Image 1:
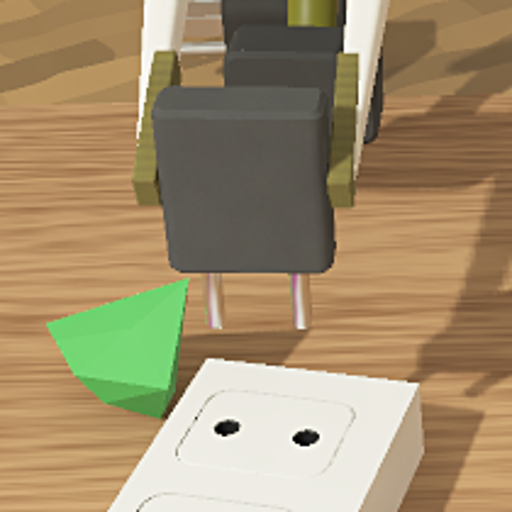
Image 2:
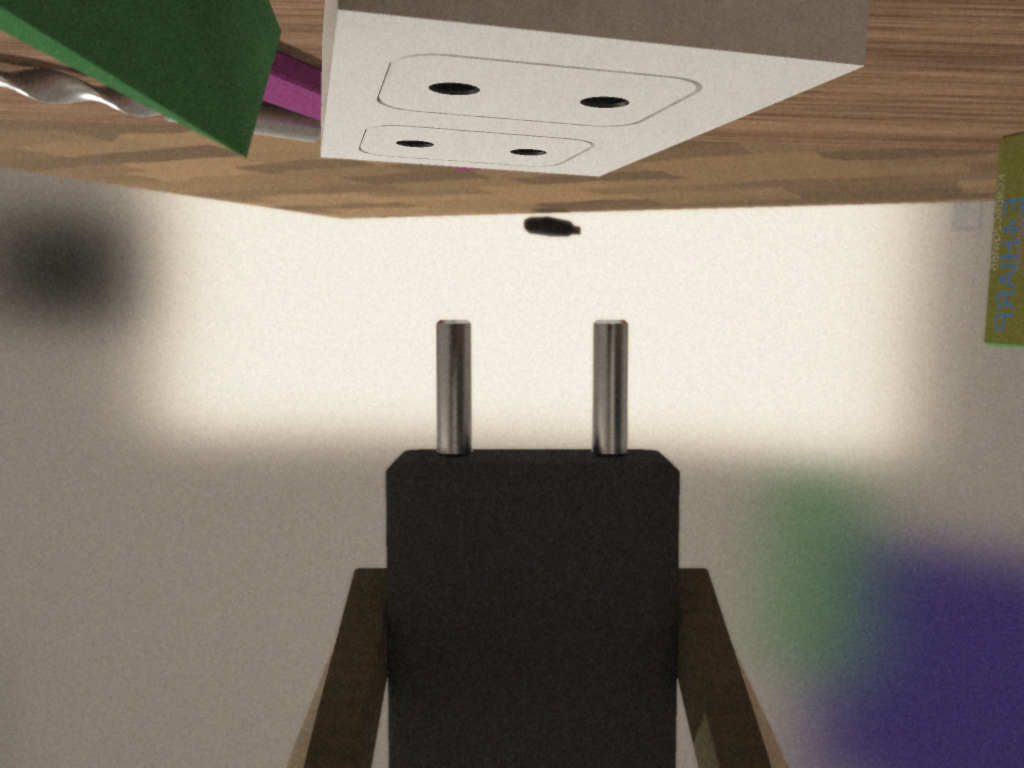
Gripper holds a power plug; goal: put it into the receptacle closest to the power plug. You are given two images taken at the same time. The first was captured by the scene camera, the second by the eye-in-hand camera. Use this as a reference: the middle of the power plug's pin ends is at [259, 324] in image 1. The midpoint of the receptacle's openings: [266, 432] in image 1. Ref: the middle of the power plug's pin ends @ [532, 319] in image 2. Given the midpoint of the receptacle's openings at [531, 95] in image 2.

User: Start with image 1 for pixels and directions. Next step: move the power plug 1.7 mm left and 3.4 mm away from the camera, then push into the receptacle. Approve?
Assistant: Not yet. That move goes the wrong way. Tilt the power plug's back end 2° left, pivoting on its tip. Turn it 13° clockwise, as seen from its back end. Shift the power plug 1.7 mm left and 3.4 mm towards the camera. Then guide it straight in.
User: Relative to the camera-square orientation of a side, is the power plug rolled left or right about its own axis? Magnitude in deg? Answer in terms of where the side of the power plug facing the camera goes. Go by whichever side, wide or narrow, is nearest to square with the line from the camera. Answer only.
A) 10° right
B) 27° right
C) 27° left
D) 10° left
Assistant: D
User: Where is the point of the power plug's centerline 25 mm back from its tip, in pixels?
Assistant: [250, 226]
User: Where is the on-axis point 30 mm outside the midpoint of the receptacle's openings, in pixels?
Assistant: [251, 323]
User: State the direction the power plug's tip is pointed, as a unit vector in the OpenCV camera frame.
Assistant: [-0.02, 0.82, 0.57]
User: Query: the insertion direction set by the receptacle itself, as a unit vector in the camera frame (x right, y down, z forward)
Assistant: [0.01, 0.81, 0.58]
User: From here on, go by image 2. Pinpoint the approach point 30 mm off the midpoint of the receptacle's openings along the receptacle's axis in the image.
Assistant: [522, 340]
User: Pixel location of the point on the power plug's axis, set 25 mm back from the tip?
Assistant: [531, 523]
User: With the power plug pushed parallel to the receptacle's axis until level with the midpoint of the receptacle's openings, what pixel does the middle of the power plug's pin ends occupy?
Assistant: [540, 88]
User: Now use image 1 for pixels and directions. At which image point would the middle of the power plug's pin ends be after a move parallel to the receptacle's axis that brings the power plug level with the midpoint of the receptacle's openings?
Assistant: [272, 422]
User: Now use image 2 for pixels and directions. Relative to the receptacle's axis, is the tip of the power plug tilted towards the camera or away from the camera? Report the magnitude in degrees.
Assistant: 1° away
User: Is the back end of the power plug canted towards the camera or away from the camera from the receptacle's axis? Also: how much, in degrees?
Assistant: 1° towards
